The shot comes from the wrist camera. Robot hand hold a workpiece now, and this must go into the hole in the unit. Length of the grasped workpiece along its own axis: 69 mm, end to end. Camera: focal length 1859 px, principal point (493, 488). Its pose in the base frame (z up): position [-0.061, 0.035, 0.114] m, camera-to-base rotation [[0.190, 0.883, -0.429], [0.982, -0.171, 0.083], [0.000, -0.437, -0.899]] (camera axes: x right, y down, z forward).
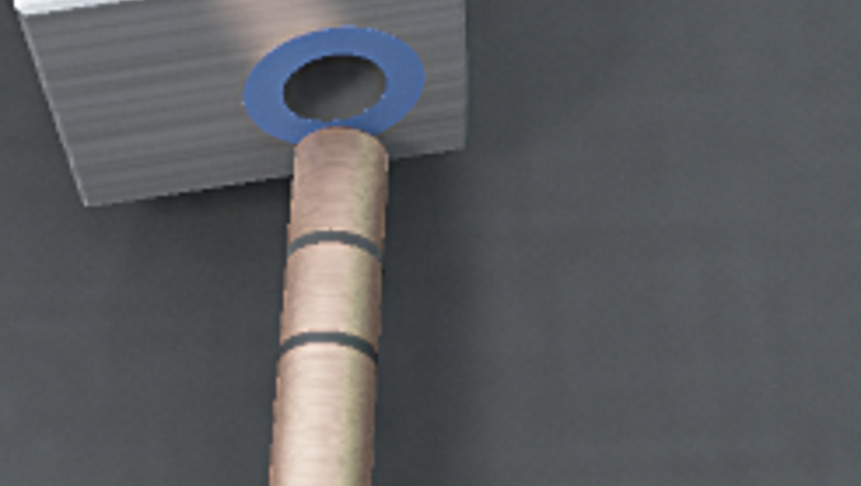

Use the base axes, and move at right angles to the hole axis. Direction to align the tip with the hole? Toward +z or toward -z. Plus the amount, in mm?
+z, 5.4 mm
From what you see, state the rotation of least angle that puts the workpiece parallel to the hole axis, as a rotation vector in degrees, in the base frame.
[0, -1, 12]
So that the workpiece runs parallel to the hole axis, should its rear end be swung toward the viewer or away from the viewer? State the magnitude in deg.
0°
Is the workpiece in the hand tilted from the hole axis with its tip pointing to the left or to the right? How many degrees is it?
right, 12°
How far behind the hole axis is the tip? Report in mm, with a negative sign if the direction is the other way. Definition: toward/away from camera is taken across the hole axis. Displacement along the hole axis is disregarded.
5.4
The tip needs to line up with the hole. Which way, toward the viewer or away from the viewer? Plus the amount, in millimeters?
toward, 5.4 mm
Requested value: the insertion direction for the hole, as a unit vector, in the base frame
[-1.00, 0.00, 0.00]
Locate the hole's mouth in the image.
(334, 88)
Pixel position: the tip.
(342, 144)
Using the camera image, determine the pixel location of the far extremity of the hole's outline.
(341, 120)
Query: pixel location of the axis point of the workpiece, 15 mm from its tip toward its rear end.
(330, 334)
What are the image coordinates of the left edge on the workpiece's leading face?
(310, 145)
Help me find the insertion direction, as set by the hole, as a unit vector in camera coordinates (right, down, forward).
[-0.19, -0.88, 0.43]
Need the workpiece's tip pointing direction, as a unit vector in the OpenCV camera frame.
[0.02, -0.90, 0.43]
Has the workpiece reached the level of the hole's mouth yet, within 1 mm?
yes
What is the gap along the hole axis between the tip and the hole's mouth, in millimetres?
0.6 mm
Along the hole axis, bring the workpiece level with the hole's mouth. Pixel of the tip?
(341, 137)
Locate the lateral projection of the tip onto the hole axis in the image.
(336, 95)
